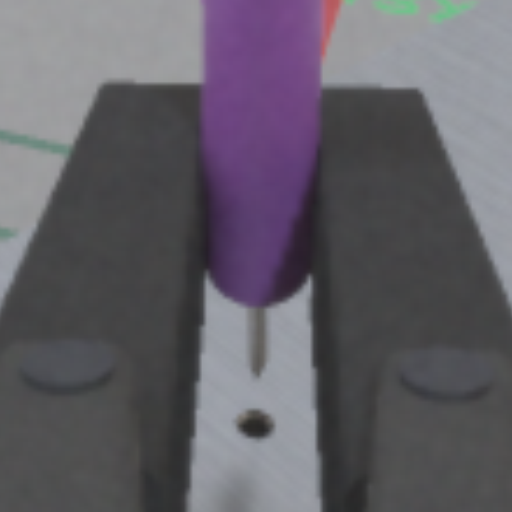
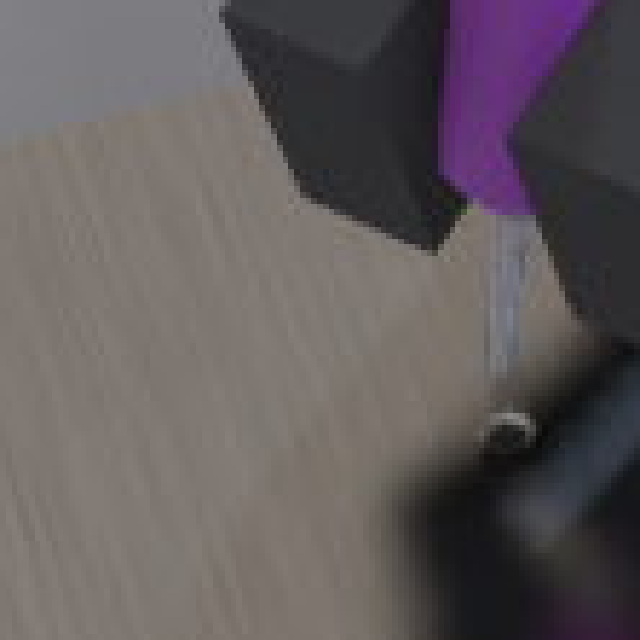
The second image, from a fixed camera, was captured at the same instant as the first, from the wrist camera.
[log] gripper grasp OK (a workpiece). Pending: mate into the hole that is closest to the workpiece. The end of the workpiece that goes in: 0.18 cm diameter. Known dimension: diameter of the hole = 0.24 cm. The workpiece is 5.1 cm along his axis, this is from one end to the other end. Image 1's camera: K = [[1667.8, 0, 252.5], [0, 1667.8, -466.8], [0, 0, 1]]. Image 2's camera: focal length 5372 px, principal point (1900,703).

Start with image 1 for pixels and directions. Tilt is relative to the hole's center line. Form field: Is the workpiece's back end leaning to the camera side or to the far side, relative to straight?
The back end leans 17° to the camera side.
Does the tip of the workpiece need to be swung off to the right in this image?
No.
